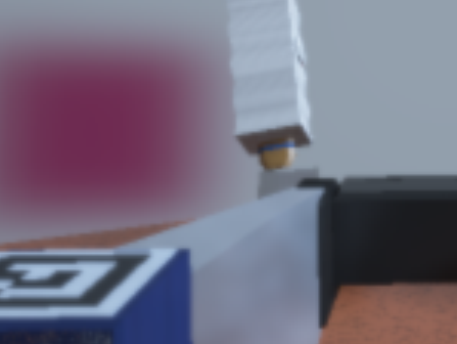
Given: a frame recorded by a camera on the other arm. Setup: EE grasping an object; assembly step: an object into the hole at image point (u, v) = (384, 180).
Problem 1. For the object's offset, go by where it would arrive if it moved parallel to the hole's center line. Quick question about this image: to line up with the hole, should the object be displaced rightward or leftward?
It should be displaced rightward.
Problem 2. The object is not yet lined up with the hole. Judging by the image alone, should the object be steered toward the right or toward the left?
Toward the right
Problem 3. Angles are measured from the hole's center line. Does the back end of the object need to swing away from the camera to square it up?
No
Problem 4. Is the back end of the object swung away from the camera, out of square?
Yes
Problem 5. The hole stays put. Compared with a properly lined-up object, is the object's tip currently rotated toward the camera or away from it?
The tip is rotated 31° toward the camera.
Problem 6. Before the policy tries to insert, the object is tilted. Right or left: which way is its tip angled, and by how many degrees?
Right, 5 degrees
